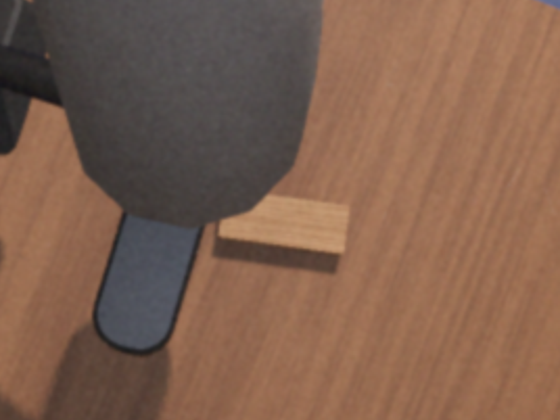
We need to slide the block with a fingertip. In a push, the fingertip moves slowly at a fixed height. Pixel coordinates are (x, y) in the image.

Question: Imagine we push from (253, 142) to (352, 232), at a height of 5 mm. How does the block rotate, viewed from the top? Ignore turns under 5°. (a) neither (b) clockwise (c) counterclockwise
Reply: b
